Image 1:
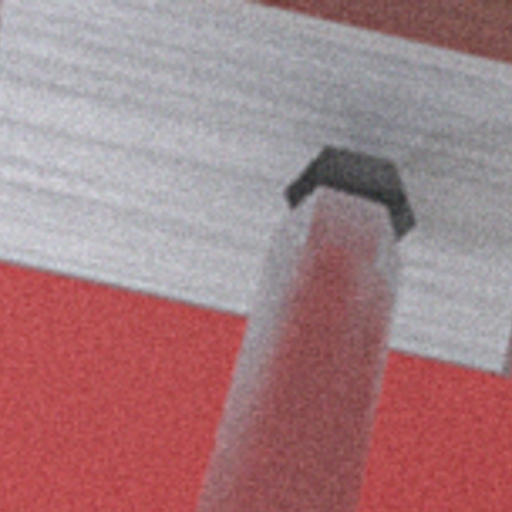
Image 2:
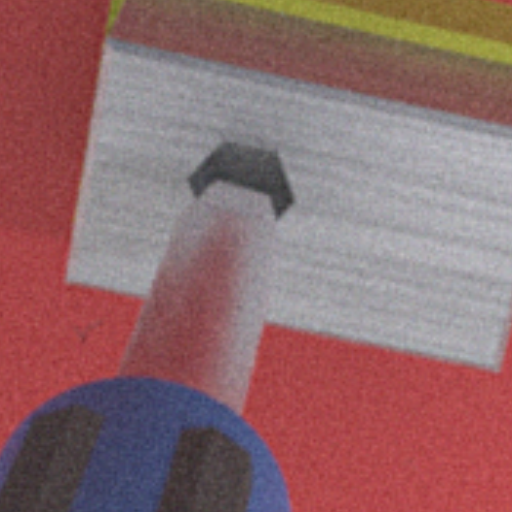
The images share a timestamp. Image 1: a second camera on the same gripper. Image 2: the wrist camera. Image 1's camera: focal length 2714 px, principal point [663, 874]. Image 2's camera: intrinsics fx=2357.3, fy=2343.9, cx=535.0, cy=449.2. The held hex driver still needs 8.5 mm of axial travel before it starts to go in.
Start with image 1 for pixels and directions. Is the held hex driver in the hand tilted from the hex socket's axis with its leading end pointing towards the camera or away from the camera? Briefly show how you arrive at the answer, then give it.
If it were straight, the held hex driver would be seen about 25° from end-on
It's seen about 27° from end-on
Its rear end leans 27 - 25 = 2° away from the camera, so its leading end points towards the camera
Answer: Towards

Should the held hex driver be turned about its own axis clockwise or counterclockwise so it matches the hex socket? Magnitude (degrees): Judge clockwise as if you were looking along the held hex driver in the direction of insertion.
5° counterclockwise

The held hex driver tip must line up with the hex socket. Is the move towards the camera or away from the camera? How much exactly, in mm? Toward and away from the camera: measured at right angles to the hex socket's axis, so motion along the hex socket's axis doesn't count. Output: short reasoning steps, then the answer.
Image 1: leading end at [340, 243], hex socket at [350, 207]
Image 2: leading end at [231, 229], hex socket at [241, 190]
Let g be the gap along the axis, d the offset away from image 1's camera, and s the offset to the right in image 1
s ≈ 0.0 mm
In image 1 it looks 2.7 mm out along the axis: 0.41 g + 0.91 d = 2.7
In image 2 it looks 3.7 mm out along the axis: 0.34 g - 0.94 d - 0.03 s = 3.7
Solving: g = 8.5 mm, d = -0.9 mm
Answer: 0.9 mm away
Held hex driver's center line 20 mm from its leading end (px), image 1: [309, 376]
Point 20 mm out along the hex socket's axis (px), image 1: [318, 320]
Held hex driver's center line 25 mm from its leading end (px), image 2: [202, 320]
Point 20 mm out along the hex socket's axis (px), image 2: [222, 265]
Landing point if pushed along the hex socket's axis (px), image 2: [239, 198]
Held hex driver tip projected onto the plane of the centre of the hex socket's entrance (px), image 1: [353, 197]

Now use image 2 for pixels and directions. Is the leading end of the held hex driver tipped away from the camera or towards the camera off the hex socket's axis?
Away

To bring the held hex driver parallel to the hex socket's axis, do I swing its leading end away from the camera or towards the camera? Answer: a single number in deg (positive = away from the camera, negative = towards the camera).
-3
